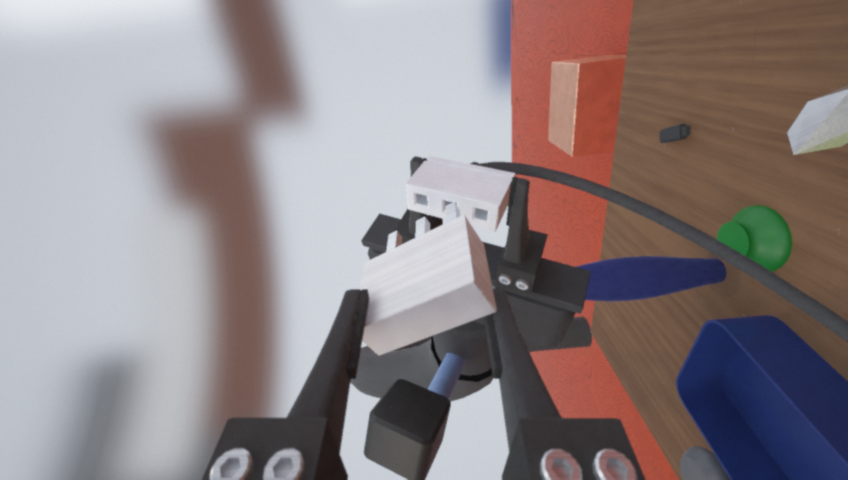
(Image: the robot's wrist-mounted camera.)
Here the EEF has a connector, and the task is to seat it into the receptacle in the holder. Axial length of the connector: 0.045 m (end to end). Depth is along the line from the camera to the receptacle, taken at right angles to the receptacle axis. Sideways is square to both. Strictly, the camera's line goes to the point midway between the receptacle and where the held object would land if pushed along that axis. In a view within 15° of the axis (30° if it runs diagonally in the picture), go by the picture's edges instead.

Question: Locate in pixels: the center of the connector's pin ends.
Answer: [423, 222]
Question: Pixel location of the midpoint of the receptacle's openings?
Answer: [450, 208]
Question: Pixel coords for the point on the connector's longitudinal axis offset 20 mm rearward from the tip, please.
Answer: [422, 259]
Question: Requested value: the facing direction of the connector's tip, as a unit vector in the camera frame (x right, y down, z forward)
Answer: [0.01, -0.62, 0.79]
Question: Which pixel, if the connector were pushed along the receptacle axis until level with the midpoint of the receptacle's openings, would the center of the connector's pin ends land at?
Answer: [436, 202]
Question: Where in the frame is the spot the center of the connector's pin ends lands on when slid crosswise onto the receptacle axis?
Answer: [437, 228]
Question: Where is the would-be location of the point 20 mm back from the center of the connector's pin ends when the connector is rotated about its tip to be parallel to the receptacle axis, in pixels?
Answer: [397, 259]
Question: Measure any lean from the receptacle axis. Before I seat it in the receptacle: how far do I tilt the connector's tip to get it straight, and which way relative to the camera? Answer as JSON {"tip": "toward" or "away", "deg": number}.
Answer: {"tip": "toward", "deg": 16}
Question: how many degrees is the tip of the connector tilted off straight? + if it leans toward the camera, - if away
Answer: -16°
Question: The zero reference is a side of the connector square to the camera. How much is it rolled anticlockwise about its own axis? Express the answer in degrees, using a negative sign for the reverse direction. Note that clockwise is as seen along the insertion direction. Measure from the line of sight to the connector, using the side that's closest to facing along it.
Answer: 33
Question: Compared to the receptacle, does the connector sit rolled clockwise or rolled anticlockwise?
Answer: Anticlockwise
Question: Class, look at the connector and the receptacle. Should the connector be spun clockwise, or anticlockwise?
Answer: clockwise
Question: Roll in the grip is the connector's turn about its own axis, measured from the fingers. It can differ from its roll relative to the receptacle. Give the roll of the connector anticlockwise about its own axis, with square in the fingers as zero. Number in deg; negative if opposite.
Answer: 31
